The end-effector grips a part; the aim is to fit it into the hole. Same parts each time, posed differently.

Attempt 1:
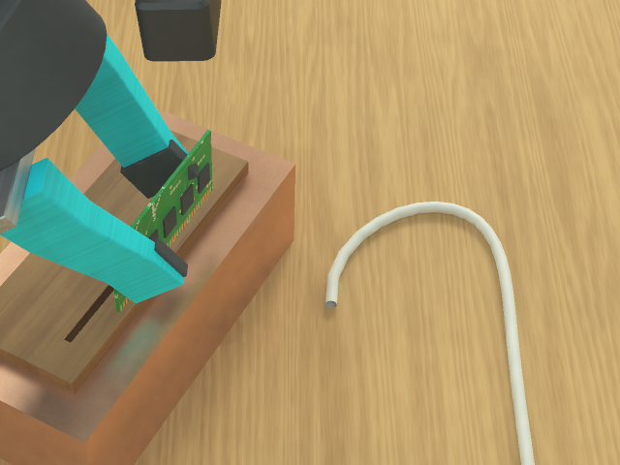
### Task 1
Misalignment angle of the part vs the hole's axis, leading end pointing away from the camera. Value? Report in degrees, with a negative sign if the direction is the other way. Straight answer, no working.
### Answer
-1

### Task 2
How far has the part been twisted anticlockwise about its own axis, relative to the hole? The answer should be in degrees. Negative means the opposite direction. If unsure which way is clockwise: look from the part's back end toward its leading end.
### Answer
2

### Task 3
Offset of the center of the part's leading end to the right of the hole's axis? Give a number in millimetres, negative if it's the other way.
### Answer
20.1

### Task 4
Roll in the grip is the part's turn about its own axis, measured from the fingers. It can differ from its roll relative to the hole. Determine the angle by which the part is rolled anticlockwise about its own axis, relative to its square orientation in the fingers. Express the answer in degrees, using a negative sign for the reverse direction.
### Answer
-25

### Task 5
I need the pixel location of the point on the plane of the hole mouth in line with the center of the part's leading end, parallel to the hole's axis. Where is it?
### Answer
(169, 270)

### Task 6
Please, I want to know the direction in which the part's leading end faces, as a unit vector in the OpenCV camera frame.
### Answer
[-0.04, 0.66, 0.75]

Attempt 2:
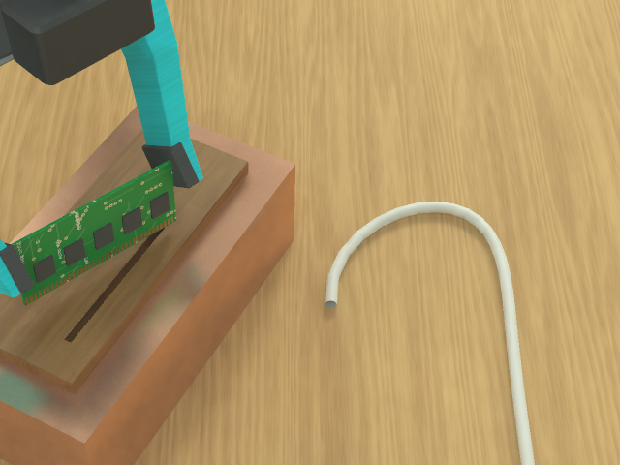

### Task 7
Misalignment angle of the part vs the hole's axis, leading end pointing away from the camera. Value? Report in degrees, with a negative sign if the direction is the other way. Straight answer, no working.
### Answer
-2

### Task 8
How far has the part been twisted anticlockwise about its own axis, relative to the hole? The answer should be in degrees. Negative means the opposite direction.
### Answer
-22

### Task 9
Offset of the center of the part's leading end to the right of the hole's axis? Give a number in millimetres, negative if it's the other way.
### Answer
-6.6

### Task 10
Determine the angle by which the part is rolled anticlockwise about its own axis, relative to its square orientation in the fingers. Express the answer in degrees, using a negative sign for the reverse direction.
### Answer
-3

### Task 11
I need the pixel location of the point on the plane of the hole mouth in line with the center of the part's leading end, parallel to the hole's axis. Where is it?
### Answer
(103, 268)

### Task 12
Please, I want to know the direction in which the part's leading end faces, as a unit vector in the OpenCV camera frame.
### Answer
[-0.03, 0.68, 0.73]

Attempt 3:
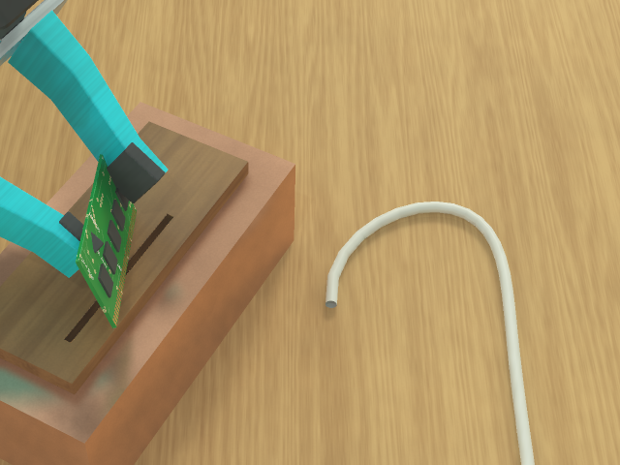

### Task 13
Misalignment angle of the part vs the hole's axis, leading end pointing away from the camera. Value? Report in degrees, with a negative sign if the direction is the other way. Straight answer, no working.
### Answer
-15

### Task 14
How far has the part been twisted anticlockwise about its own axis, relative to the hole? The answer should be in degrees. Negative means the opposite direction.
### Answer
30

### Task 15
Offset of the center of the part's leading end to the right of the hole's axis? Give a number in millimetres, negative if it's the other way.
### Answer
2.4

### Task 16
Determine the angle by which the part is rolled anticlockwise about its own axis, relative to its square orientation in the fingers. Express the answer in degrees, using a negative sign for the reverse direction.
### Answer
30

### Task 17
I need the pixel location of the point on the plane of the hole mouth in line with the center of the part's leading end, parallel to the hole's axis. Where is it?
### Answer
(127, 278)

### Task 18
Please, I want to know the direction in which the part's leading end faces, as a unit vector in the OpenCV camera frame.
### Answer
[0.30, 0.75, 0.59]

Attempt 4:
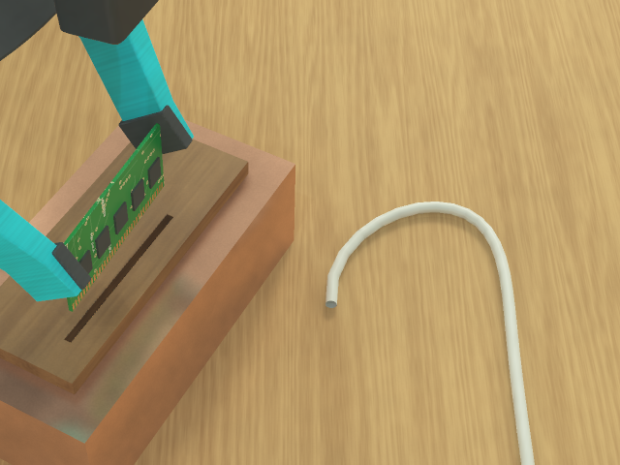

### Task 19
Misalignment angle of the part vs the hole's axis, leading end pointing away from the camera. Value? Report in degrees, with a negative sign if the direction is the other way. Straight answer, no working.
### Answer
-1

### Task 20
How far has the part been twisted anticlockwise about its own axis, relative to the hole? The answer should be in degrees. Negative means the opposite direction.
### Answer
5

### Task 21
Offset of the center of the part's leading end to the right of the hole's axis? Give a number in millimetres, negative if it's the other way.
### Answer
1.0

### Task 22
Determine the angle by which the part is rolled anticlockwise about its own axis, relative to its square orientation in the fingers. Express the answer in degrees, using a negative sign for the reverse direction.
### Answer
0

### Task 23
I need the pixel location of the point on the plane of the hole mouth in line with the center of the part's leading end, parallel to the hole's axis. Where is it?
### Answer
(124, 279)

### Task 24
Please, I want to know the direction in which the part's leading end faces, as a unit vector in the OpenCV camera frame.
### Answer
[-0.04, 0.67, 0.74]
